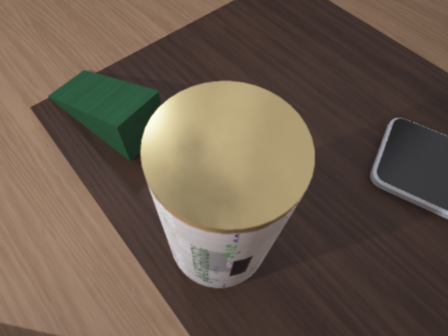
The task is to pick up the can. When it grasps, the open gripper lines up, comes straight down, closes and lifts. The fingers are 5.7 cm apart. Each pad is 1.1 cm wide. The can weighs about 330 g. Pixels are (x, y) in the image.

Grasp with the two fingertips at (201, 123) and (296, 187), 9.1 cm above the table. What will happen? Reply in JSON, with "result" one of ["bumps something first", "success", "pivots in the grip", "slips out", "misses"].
{"result": "bumps something first"}
